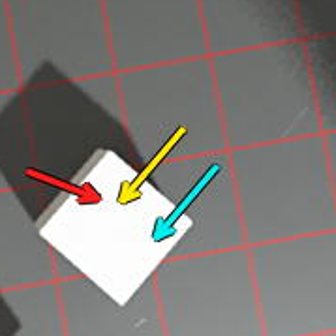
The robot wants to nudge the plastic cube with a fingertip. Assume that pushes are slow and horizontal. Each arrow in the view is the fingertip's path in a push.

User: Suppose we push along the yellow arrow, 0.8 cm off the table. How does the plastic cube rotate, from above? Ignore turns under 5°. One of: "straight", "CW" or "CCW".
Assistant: straight
